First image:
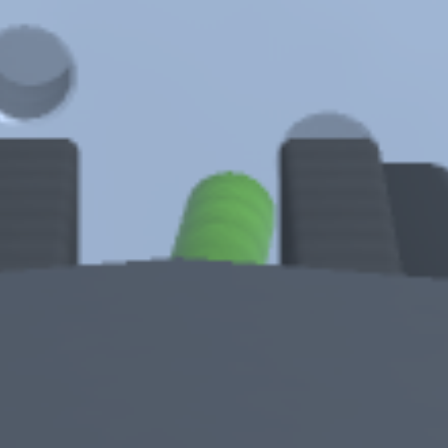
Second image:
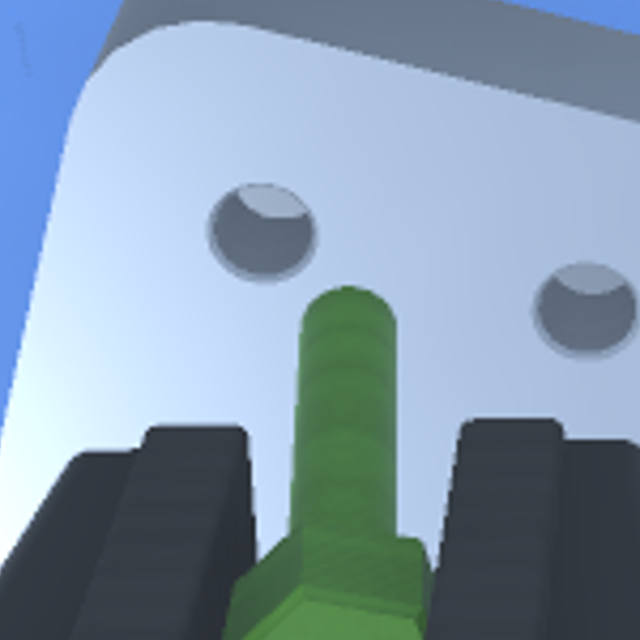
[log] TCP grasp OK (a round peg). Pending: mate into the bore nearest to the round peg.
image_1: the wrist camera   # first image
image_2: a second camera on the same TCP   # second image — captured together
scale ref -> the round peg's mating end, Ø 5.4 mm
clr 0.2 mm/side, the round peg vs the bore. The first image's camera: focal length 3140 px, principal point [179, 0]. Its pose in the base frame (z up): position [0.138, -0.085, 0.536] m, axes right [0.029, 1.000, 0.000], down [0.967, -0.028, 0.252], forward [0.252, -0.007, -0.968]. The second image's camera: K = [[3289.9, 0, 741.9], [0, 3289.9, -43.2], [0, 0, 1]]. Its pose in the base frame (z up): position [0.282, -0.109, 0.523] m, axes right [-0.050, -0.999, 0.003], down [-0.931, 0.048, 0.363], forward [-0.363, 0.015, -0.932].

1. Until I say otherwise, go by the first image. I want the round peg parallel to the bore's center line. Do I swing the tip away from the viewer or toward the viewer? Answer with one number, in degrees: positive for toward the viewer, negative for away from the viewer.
1
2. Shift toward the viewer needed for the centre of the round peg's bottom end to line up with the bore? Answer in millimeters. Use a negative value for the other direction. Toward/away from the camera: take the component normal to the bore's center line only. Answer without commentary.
-1
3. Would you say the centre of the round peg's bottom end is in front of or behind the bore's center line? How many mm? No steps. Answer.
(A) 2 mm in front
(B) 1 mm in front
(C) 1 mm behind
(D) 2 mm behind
B
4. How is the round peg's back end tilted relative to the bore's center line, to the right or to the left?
left
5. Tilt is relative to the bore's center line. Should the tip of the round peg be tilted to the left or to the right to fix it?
The tip should be tilted to the left.
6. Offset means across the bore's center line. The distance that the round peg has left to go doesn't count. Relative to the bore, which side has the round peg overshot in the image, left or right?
Left
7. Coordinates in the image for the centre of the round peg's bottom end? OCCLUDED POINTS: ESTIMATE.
[230, 212]
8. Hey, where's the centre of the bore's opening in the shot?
[328, 162]
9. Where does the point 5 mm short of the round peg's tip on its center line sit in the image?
[224, 239]
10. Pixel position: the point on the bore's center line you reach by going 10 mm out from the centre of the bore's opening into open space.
[335, 212]
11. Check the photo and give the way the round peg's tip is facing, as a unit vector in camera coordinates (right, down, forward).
[0.09, -0.24, 0.97]
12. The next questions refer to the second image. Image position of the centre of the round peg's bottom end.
[348, 324]
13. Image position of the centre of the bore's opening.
[262, 233]
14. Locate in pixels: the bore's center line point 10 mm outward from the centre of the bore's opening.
[238, 311]
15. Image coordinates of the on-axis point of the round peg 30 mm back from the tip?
[340, 619]
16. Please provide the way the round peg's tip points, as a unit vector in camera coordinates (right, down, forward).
[-0.10, -0.37, 0.93]
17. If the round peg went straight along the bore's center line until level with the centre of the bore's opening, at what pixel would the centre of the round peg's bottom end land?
[369, 237]
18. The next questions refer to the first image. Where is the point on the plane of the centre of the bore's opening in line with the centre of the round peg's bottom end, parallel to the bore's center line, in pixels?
[228, 156]
